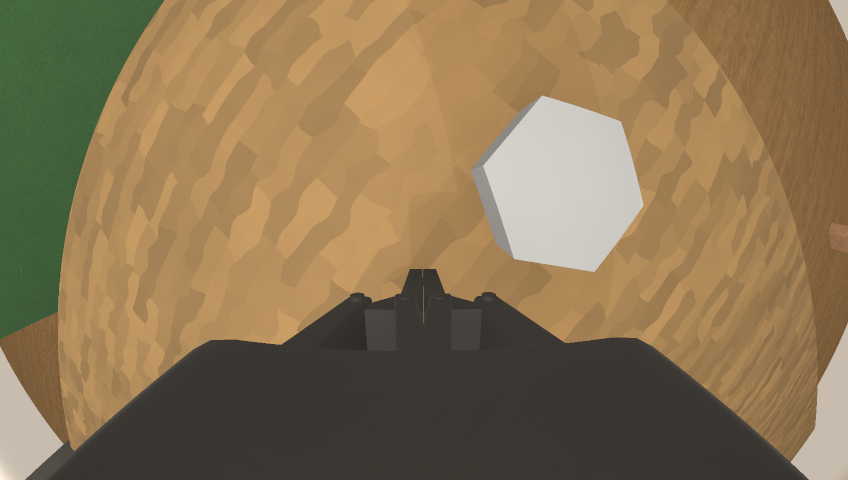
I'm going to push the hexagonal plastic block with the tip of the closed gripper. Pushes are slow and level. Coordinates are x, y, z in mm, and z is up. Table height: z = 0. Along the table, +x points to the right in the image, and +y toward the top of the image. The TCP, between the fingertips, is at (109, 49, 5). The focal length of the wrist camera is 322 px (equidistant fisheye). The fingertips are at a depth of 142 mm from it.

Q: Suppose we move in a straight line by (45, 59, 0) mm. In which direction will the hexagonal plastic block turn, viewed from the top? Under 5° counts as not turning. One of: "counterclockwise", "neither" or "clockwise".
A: clockwise

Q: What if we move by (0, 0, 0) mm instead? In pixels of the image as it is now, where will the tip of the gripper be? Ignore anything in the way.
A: (422, 292)

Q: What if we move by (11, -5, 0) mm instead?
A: (447, 302)
